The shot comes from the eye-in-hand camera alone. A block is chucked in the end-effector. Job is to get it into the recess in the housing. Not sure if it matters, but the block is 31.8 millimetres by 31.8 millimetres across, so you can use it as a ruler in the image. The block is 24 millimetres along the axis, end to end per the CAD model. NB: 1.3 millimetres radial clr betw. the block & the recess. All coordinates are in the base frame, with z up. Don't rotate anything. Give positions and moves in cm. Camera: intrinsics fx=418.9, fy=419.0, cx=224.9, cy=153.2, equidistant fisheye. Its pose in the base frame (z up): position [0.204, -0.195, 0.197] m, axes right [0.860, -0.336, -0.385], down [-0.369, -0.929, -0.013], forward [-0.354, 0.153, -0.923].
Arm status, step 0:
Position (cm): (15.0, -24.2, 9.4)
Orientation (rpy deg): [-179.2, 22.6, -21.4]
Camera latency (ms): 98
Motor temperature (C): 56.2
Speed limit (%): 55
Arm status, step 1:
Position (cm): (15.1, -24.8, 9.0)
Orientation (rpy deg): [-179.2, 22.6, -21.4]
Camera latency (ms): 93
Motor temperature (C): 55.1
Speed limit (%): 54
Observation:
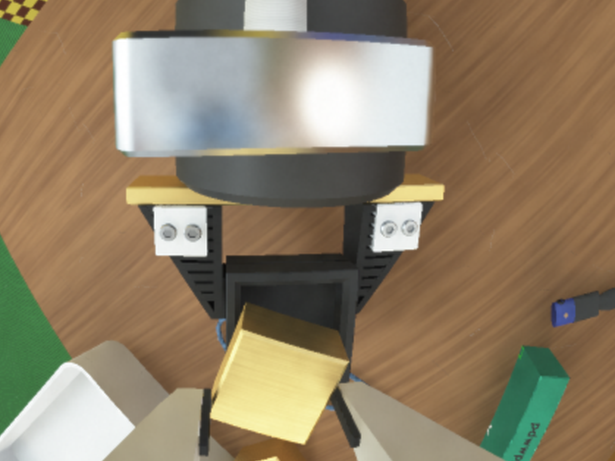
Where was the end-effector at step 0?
(15.0, -24.2, 9.4)
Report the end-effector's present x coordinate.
15.1
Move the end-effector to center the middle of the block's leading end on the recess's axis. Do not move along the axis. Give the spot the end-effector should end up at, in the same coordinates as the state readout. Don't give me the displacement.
(15.8, -24.4, 8.8)
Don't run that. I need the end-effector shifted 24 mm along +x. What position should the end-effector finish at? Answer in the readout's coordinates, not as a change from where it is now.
(17.5, -24.8, 9.0)
